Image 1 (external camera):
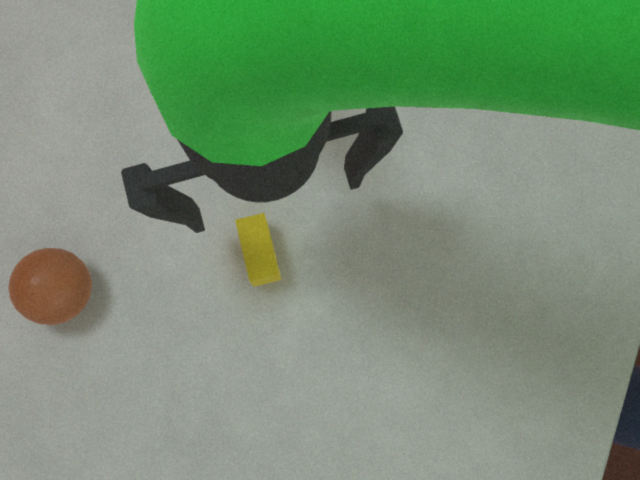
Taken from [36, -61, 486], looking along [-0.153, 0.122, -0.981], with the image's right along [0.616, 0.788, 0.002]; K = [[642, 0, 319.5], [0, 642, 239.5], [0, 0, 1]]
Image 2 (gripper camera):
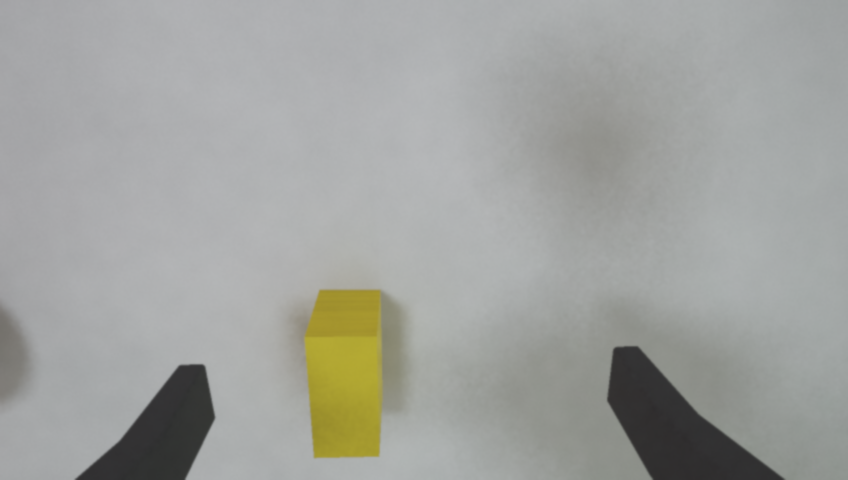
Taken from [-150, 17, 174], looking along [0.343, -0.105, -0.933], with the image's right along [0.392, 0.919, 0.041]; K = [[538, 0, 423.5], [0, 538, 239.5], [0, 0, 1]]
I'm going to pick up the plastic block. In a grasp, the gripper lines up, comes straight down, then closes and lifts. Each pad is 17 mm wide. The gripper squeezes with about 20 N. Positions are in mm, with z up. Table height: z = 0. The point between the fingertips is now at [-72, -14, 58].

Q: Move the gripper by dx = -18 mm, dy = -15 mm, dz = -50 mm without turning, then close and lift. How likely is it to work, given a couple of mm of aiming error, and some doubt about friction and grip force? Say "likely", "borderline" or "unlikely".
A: unlikely

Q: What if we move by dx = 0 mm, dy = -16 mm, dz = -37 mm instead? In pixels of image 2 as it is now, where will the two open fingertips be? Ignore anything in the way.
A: [205, 339] and [523, 326]

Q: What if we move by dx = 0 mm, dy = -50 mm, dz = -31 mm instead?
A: [105, 386] and [428, 373]
